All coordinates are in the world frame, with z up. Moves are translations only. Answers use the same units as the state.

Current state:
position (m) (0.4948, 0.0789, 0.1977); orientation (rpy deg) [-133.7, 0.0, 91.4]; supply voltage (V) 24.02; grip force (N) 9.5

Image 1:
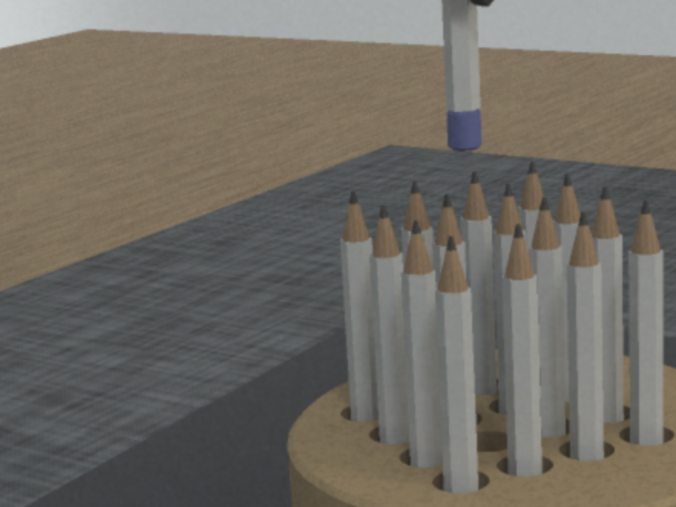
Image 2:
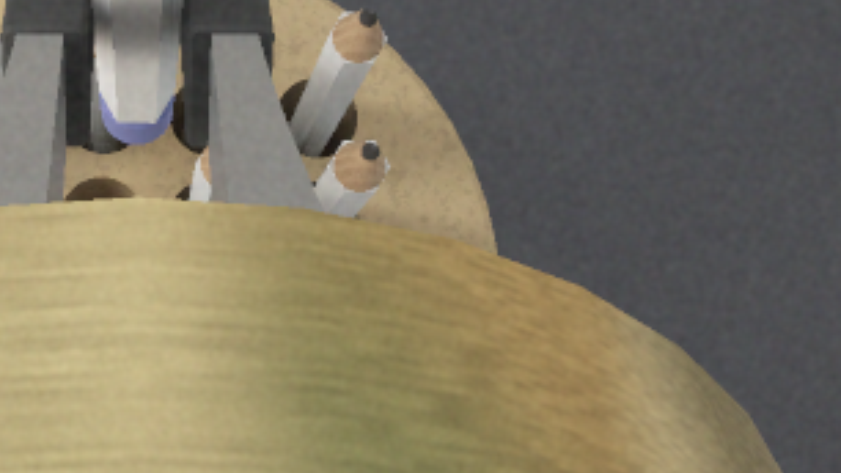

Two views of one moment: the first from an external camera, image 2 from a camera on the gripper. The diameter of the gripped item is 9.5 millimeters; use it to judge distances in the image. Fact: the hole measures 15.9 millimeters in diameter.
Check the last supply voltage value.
24.02 V
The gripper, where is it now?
(0.4948, 0.0789, 0.1977)
